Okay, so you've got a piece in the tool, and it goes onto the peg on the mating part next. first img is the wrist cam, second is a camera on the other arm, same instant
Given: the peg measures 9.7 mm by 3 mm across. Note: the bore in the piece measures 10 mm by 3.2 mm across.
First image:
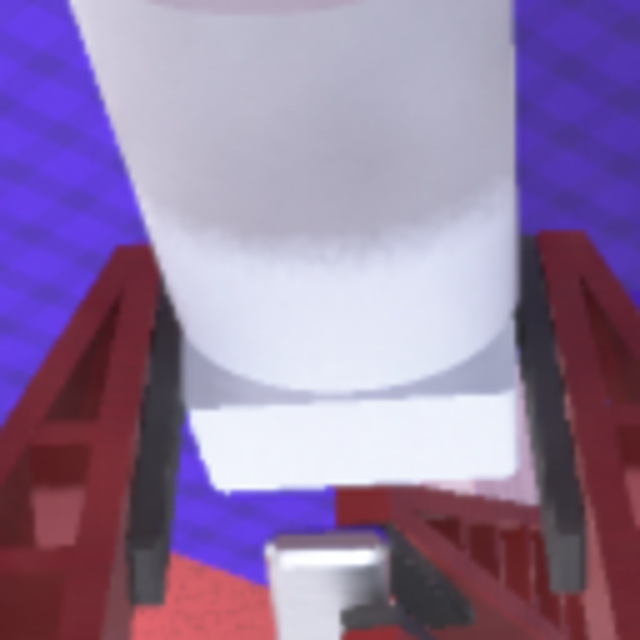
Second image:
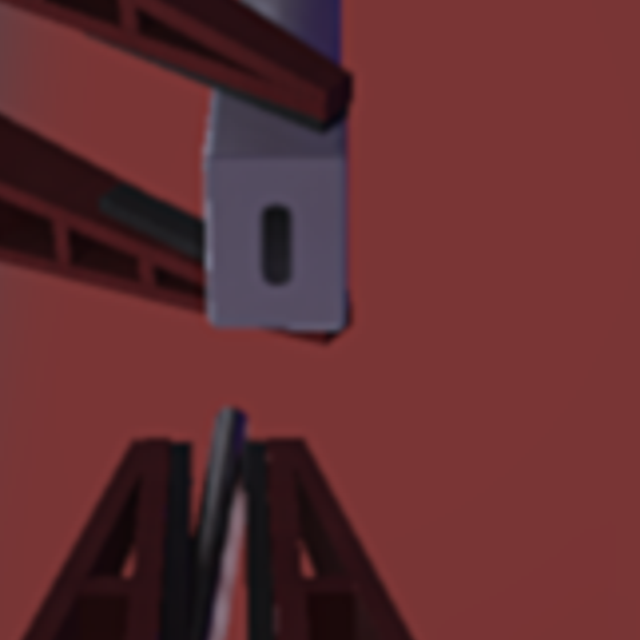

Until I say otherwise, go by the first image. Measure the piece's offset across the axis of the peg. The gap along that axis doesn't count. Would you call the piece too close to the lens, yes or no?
No

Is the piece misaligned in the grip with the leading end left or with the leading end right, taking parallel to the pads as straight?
Right

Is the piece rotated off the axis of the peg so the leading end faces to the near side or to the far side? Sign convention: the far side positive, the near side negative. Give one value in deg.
4

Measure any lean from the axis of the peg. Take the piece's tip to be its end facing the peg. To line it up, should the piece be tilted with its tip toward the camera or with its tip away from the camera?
Tilt it 4° with its tip toward the camera.
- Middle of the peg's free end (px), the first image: (326, 542)
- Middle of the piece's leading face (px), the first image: (362, 385)
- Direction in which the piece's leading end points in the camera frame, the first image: [0.05, 0.55, 0.84]
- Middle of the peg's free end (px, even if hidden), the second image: (234, 442)
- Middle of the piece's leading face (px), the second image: (276, 245)
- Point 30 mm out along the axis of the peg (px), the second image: (268, 246)
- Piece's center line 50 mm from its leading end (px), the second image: (289, 23)
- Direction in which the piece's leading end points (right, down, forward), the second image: [-0.04, 0.52, -0.85]
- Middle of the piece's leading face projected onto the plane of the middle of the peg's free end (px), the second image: (248, 417)
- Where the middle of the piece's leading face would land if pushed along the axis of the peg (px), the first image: (366, 524)

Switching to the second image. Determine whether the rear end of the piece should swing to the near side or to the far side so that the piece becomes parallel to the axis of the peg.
Near side

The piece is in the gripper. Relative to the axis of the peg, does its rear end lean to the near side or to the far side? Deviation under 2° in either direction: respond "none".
Far side
